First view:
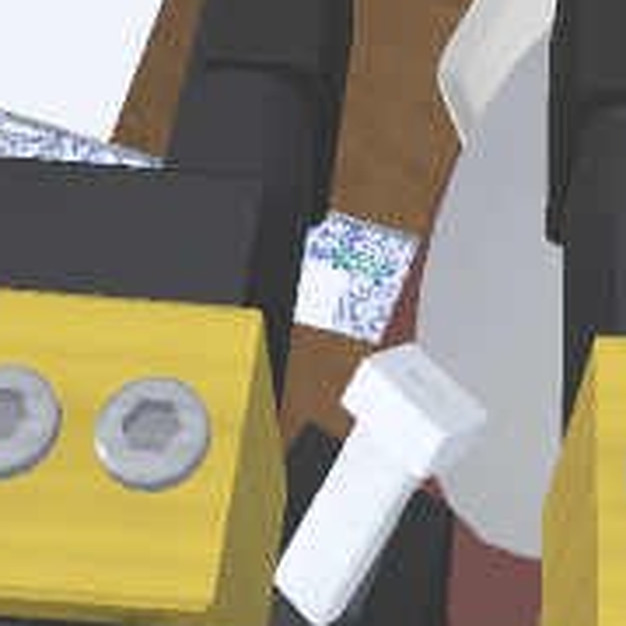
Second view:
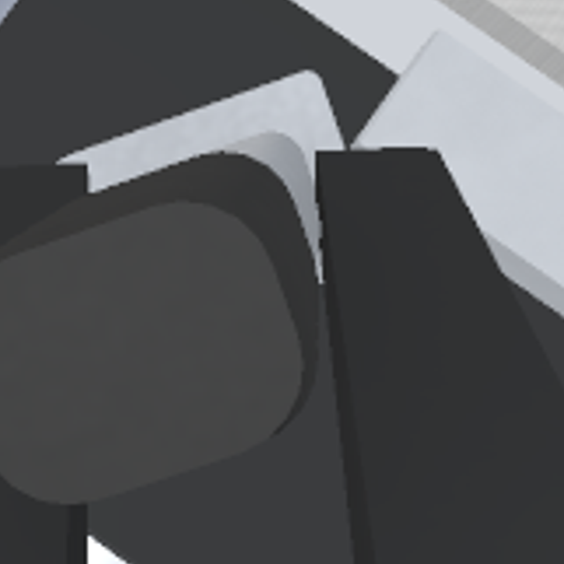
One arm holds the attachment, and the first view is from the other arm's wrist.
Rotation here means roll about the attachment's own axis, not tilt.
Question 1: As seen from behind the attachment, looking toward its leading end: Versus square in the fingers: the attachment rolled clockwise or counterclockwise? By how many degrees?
17° counterclockwise

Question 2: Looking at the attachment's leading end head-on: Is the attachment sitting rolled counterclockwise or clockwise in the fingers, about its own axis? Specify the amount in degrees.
17° clockwise

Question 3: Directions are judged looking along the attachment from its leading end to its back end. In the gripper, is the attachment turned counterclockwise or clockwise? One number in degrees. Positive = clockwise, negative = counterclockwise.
17

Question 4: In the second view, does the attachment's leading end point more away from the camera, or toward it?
Away
